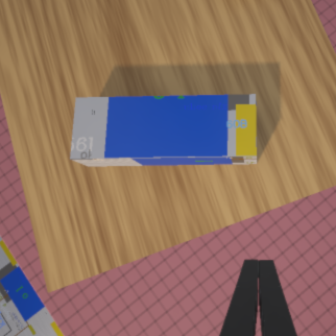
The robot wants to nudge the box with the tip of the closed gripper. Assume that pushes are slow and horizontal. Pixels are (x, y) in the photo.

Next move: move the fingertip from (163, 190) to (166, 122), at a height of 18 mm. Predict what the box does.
It slides along with almost no turn.
